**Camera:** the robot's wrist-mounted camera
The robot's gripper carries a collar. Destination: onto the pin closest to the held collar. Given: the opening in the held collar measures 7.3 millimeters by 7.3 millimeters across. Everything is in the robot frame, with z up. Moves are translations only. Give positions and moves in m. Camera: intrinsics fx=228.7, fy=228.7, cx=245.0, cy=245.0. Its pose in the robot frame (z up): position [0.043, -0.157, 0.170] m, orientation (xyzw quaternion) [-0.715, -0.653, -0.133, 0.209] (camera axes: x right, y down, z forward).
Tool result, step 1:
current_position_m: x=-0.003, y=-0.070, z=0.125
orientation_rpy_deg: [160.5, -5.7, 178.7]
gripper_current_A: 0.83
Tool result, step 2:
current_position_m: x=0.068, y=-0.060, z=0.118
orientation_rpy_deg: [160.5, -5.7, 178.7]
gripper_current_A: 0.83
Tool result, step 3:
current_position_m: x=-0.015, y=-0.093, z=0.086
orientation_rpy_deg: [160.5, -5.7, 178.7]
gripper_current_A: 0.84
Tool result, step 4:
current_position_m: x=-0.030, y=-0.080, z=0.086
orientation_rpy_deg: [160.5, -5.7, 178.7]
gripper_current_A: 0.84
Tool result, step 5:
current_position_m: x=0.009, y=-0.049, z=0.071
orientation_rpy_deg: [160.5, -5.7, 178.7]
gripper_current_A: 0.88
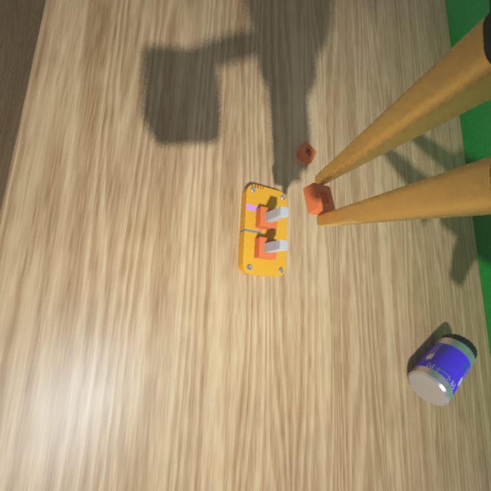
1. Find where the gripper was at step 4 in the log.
x=-0.030, y=-0.080, z=0.086
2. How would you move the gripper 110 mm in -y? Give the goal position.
x=0.009, y=-0.159, z=0.071
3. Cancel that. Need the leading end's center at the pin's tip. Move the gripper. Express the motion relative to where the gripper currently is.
x=-0.003, y=0.002, z=-0.032
